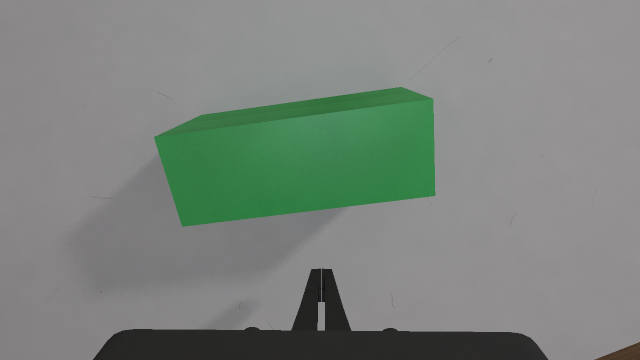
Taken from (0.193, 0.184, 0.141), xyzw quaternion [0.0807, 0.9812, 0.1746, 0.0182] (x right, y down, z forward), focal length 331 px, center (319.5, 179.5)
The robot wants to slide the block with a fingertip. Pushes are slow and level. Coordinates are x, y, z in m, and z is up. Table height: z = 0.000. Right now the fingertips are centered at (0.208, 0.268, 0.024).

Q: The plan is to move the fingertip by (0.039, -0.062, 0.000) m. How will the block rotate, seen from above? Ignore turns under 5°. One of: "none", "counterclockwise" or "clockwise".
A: clockwise

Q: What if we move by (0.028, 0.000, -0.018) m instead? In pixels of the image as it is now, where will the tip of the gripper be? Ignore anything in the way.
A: (263, 258)

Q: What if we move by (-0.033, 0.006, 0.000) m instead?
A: (400, 274)

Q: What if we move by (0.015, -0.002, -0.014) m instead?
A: (288, 255)

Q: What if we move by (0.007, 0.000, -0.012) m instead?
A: (307, 259)
